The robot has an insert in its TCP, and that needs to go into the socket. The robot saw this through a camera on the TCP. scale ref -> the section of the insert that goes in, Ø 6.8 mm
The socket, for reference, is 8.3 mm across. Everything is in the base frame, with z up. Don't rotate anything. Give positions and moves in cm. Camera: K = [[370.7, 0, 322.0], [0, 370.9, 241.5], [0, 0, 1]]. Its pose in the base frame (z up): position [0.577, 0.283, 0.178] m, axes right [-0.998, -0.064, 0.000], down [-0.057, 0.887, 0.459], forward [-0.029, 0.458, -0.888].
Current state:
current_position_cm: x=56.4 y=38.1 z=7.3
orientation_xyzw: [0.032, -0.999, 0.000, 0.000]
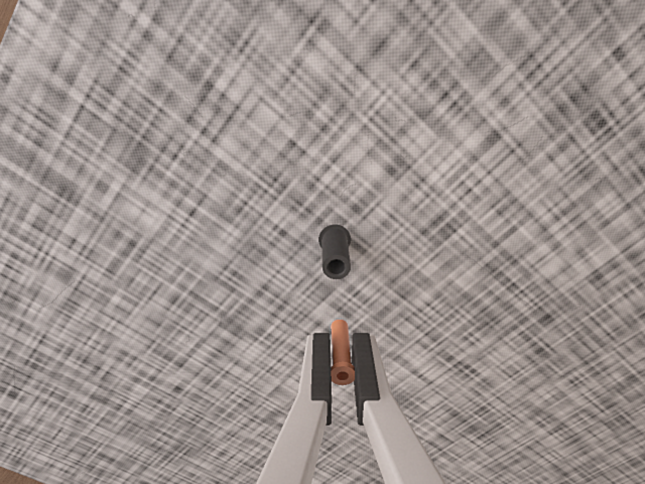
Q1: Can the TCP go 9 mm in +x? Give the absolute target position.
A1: x=57.3 y=38.1 z=7.3

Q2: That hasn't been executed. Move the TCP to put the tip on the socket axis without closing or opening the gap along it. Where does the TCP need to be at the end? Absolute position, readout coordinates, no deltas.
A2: x=56.5 y=37.3 z=7.3
